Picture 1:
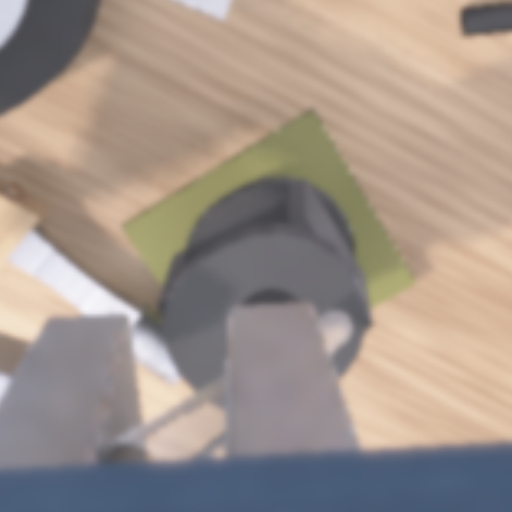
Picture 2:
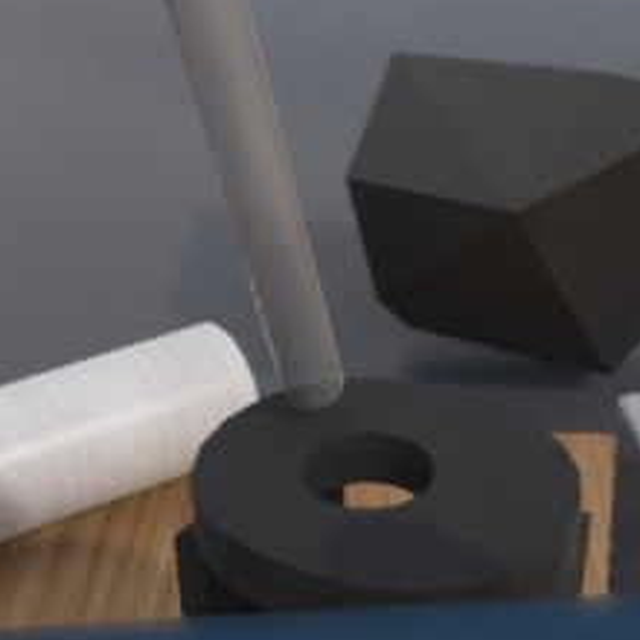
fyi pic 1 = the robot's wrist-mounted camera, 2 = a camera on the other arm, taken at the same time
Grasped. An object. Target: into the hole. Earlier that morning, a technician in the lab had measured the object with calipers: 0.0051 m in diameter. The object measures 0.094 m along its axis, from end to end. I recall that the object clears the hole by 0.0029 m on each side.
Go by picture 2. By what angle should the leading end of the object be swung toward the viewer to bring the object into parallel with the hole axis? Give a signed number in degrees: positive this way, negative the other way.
16
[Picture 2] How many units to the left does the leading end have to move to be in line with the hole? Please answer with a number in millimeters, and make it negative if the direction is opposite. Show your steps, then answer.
Leading end at (313, 386), hole at (367, 468)
Gap along the axis ≈ 2.7 mm
Pushed straight in, it lands at (314, 413)
Its miss has a component of 51.8 px to the left
Scale that way ≈ 12.18 px/mm
Offset = 51.8 / 12.18 = 4.3 mm
=> -4.3
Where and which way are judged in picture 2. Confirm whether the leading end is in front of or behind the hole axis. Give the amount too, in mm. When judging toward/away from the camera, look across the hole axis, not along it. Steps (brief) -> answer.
Picture 2: leading end at (313, 386), hole at (367, 468)
Picture 1: leading end at (334, 327), hole at (272, 322)
Let g be the gap along the axis, d the offset away from picture 2's camera, and s the offset to the right in picture 2
s ≈ -4.3 mm
In picture 2 it looks 6.9 mm out along the axis: 0.83 g + 0.56 d + 0.01 s = 6.9
In picture 1 it looks 9.4 mm across the axis (right is positive): 0.93 d - 0.37 s = 9.4
Solving: g = 2.7 mm, d = 8.4 mm
=> 8.4 mm behind
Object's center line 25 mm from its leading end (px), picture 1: (307, 347)
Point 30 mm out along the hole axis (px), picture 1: (266, 409)
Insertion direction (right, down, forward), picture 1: [0.01, -0.42, 0.91]
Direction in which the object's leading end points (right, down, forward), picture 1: [0.18, -0.16, 0.97]
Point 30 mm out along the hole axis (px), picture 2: (367, 99)
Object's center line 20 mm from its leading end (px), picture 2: (261, 199)
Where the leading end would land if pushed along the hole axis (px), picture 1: (334, 320)
